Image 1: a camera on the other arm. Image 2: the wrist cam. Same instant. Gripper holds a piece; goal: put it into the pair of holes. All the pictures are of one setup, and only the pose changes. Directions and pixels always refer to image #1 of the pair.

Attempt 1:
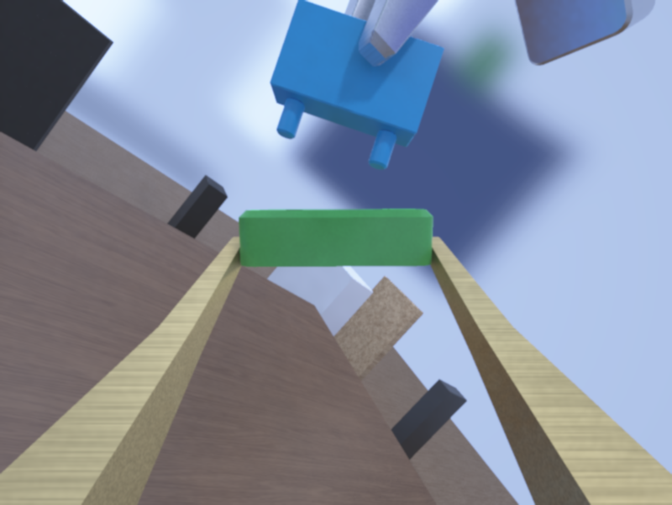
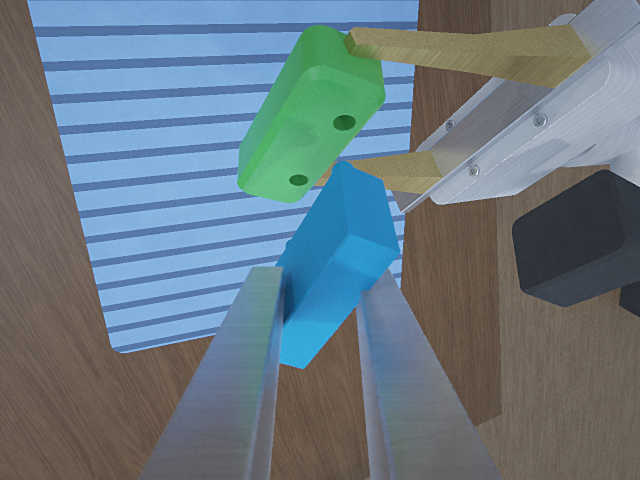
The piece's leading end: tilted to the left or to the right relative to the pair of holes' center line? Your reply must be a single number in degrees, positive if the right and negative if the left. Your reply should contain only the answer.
-18.6
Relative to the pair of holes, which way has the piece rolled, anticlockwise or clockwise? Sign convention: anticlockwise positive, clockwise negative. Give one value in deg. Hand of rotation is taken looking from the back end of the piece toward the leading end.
-0.8

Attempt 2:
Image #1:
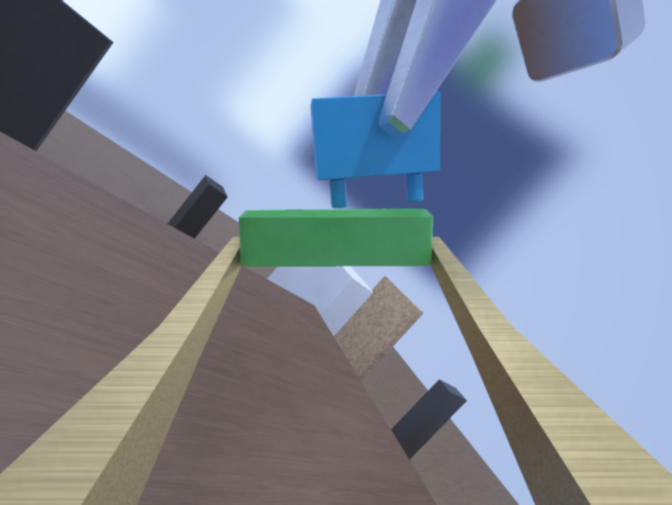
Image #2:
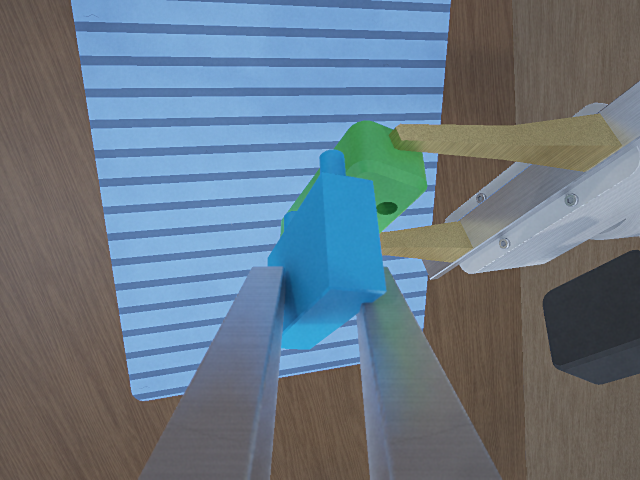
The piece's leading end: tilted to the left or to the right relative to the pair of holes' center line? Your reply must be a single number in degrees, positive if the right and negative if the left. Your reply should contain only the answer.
3.3
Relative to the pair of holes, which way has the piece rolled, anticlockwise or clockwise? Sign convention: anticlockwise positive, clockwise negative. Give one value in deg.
5.8

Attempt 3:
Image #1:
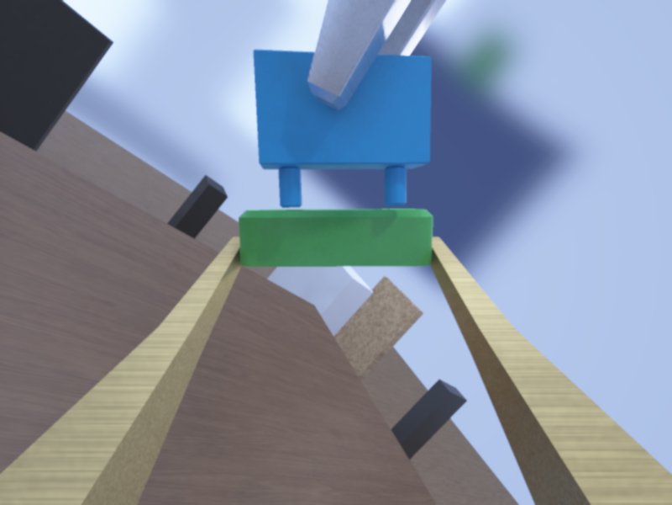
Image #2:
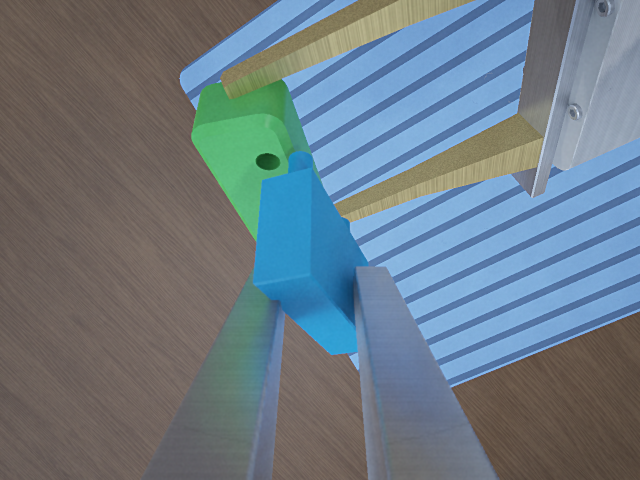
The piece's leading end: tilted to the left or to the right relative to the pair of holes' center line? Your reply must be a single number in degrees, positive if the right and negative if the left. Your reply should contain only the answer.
1.1
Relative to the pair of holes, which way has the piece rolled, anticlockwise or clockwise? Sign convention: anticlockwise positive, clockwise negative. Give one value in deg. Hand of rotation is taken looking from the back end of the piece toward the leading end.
7.5

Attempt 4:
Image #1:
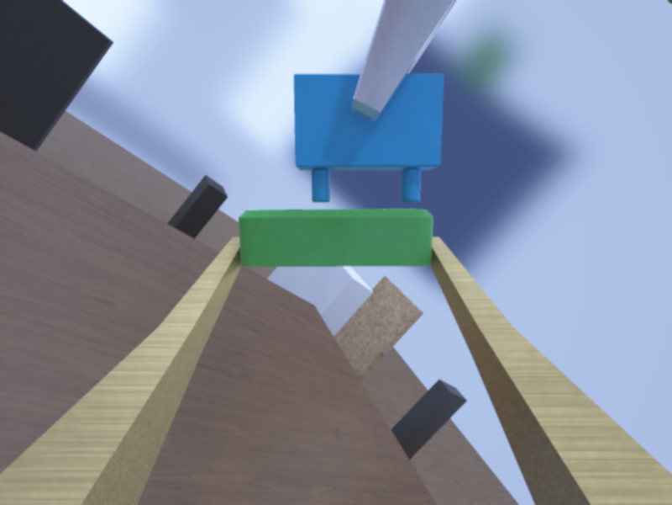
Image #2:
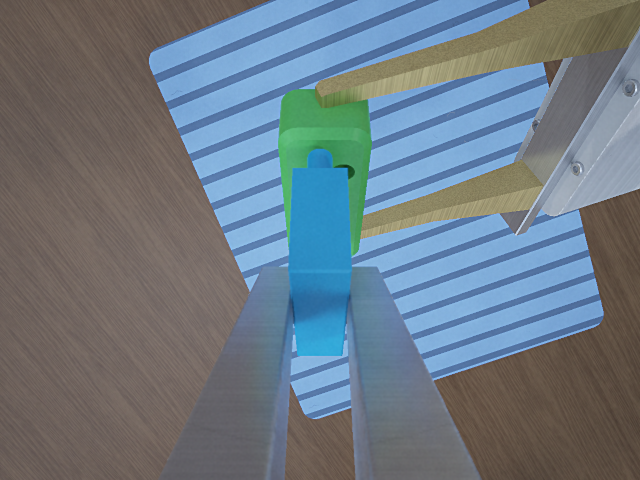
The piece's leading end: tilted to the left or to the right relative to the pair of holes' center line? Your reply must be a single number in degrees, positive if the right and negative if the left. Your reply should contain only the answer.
0.0
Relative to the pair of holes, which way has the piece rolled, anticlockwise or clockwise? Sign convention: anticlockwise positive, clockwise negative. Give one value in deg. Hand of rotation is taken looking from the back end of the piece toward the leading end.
0.0
